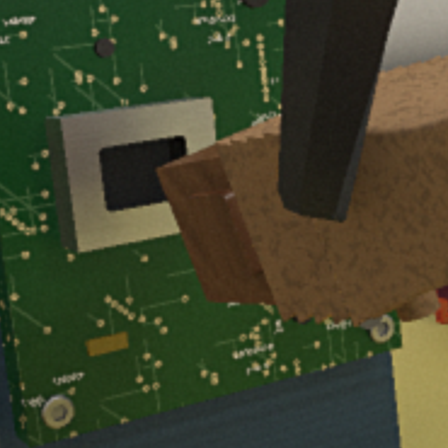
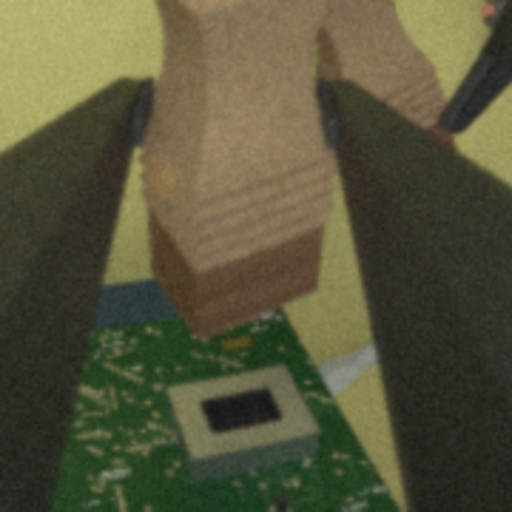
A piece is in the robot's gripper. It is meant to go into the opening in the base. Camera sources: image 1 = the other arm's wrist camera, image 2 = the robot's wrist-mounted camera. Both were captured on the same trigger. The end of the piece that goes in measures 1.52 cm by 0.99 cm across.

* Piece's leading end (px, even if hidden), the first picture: (231, 203)
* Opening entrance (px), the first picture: (146, 173)
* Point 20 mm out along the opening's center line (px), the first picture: (194, 180)
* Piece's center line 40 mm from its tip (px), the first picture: (382, 186)
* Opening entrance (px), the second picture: (241, 410)
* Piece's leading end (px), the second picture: (233, 308)
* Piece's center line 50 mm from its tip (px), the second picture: (236, 118)
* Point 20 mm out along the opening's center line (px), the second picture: (242, 350)
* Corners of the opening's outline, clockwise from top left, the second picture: (198, 400), (268, 386), (285, 419), (211, 435)
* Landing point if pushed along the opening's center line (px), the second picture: (232, 401)
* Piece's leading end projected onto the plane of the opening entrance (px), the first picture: (154, 190)

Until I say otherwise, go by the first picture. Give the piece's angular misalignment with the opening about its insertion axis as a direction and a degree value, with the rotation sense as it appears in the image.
anticlockwise 12.4 deg

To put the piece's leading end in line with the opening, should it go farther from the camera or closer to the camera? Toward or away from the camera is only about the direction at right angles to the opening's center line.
Closer

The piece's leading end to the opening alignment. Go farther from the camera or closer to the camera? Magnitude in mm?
Closer, 2.0 mm

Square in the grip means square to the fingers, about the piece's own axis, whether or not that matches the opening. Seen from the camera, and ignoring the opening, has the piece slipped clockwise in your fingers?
No

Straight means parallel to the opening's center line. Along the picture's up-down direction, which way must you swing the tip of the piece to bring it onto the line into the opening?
Upward

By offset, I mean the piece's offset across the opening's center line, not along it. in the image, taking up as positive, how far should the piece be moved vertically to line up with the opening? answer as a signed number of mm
+2.7 mm

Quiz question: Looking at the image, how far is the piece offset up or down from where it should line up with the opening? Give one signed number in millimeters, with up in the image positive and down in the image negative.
-2.7 mm

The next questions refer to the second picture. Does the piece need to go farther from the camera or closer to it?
Closer to the camera, by 2.7 mm.

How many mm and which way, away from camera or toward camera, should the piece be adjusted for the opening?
2.7 mm toward the camera.
